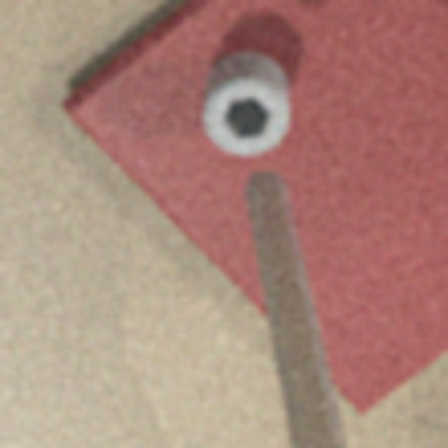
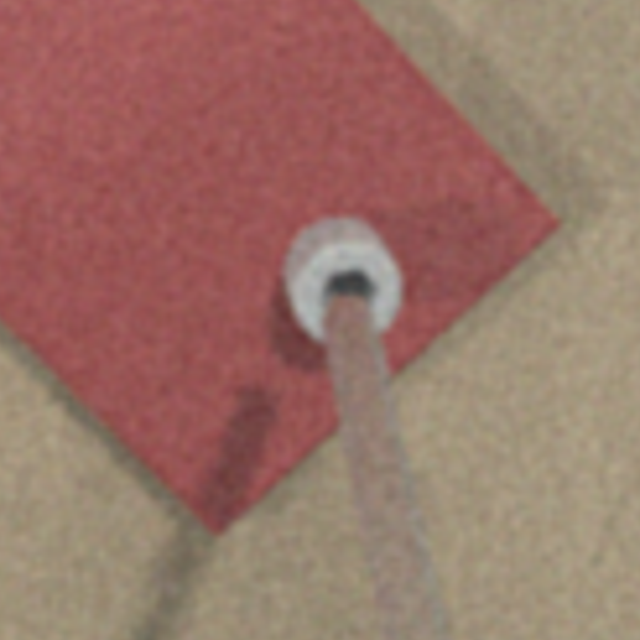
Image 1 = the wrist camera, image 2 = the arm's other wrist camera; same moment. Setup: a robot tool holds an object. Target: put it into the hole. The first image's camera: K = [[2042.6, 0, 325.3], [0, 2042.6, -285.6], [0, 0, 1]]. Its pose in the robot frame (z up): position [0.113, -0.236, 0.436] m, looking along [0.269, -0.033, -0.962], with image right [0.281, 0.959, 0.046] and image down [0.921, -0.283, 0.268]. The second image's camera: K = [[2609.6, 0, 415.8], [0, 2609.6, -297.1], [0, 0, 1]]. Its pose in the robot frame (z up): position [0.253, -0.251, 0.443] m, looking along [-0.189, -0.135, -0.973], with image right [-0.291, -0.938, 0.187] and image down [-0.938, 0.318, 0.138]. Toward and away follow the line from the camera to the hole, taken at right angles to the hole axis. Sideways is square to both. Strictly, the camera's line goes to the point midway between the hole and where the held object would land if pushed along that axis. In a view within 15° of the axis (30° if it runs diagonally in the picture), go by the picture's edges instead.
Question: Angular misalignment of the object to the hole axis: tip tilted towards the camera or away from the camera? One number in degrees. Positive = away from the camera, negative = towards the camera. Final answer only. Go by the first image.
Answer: +4

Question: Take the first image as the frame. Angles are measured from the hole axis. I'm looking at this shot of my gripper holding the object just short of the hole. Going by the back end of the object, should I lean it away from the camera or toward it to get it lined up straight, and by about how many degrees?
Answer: Away from the camera, 4°

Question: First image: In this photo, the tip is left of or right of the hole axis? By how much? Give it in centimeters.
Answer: 0.14 cm right

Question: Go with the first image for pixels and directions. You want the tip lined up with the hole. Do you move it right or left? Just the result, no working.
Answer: left

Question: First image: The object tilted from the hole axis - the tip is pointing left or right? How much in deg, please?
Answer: 4 degrees left

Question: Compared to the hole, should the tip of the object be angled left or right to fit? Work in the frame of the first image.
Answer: Right.

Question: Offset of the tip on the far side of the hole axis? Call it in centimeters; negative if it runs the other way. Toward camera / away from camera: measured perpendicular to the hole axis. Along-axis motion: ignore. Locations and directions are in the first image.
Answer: +0.18

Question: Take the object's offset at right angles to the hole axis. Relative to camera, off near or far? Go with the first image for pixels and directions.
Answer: Far
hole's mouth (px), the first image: (246, 118)
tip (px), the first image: (265, 186)
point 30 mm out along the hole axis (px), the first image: (250, 321)
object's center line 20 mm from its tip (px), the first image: (291, 311)
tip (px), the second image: (347, 317)
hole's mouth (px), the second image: (349, 296)
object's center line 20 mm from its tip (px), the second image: (381, 477)
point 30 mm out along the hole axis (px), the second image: (439, 497)
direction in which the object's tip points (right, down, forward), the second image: [-0.12, -0.20, 0.97]
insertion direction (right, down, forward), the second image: [-0.19, -0.14, 0.97]
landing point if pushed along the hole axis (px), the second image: (327, 271)
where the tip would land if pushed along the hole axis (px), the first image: (263, 138)

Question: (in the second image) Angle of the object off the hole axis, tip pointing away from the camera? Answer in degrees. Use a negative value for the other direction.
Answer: -2

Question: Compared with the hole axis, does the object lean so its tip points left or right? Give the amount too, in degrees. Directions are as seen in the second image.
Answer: 5 degrees right

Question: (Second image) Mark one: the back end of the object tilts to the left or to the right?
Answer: left
